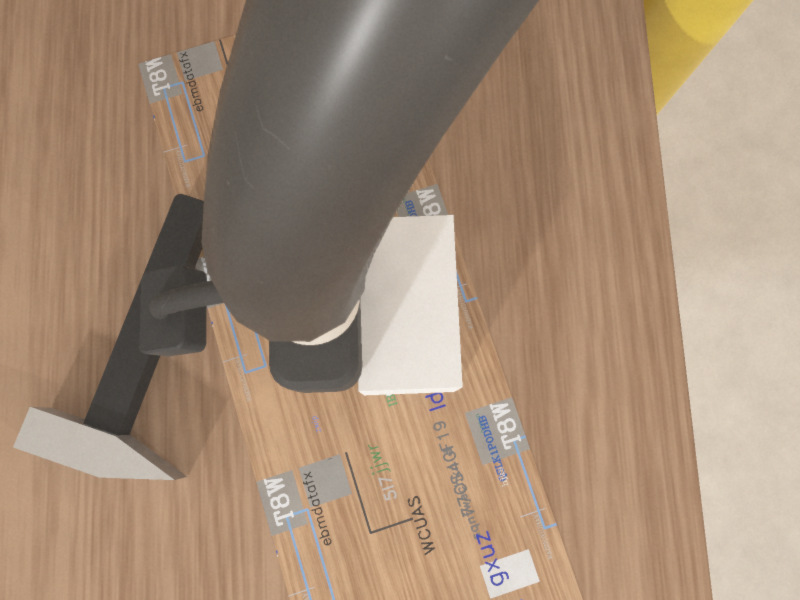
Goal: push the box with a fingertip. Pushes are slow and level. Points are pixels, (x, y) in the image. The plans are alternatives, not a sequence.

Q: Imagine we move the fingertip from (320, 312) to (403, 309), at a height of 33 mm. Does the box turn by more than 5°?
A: No

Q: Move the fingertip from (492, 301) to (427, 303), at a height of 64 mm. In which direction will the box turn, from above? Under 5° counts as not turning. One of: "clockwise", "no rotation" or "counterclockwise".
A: no rotation

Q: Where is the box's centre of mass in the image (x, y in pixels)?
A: (406, 309)

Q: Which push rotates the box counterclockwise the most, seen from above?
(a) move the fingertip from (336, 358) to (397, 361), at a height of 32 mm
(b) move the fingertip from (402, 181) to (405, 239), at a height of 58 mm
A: (a)

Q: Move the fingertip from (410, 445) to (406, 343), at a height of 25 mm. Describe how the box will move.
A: It slides along with almost no turn.

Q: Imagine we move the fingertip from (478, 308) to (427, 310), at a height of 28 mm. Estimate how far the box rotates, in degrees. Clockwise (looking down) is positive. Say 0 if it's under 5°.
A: 0

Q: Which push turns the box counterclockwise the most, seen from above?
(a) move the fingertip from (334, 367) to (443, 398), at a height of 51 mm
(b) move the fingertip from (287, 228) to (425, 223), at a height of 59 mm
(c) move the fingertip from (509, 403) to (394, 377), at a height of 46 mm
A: (a)
